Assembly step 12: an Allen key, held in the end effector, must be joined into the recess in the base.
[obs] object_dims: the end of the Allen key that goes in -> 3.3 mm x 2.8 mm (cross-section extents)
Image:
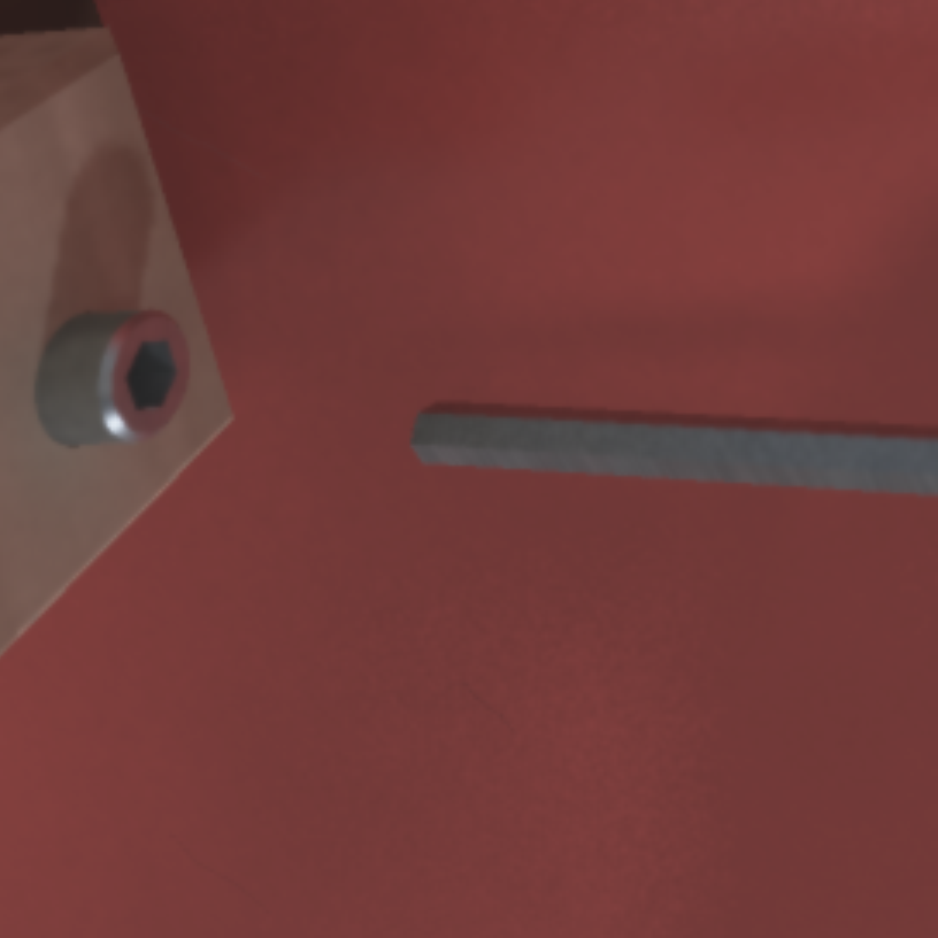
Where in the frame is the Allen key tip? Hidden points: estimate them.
(427, 431)
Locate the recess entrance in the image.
(152, 374)
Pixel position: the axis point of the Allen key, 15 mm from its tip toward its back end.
(660, 444)
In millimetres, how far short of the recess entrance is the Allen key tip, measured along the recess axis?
9.7 mm
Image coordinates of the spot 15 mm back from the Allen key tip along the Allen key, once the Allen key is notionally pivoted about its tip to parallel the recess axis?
(682, 419)
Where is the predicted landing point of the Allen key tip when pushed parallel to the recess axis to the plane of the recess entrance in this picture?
(268, 439)
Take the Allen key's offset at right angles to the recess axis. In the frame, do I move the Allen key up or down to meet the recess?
up
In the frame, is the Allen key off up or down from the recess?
down
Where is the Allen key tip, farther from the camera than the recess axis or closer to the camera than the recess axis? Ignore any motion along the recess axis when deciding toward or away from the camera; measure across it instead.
Farther
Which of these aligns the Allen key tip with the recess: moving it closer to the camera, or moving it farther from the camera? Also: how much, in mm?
10.0 mm closer
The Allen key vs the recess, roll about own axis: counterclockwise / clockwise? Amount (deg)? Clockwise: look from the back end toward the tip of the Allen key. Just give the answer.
17° counterclockwise
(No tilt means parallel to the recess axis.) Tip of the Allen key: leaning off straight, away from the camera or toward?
Away
